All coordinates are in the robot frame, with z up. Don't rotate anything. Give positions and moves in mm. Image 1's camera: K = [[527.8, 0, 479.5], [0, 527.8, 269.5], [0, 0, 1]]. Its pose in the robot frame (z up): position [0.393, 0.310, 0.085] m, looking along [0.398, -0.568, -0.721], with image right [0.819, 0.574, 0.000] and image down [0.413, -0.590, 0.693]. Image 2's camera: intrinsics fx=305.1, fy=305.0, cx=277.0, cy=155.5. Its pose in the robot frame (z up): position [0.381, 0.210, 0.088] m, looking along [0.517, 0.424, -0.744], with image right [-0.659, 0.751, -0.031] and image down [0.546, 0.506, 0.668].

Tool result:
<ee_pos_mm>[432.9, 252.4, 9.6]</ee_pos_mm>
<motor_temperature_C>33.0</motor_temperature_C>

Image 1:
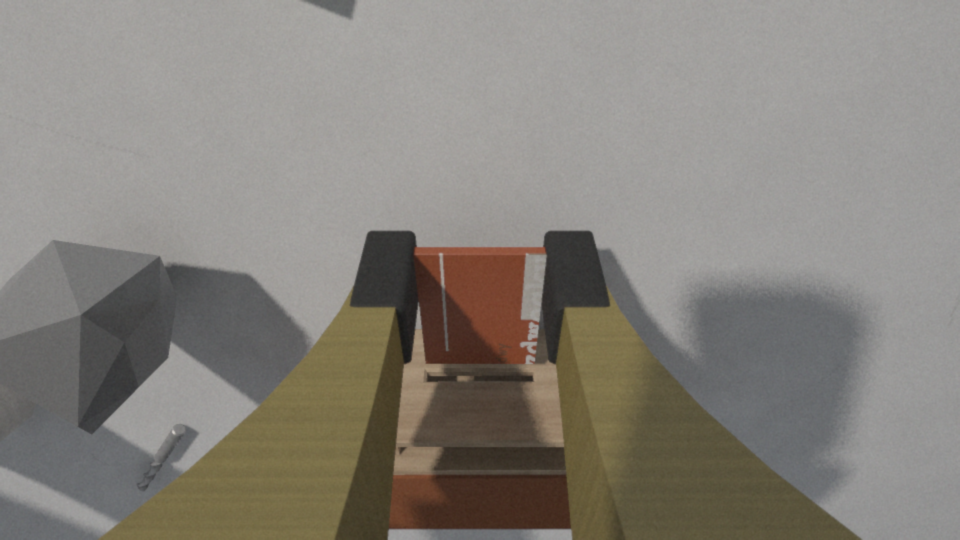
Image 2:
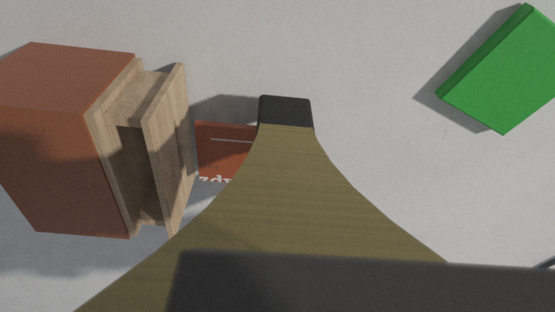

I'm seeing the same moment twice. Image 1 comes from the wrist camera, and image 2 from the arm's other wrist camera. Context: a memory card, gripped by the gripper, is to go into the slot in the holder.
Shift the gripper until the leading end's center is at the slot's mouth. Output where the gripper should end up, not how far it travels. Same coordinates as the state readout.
[436.1, 248.0, 9.6]
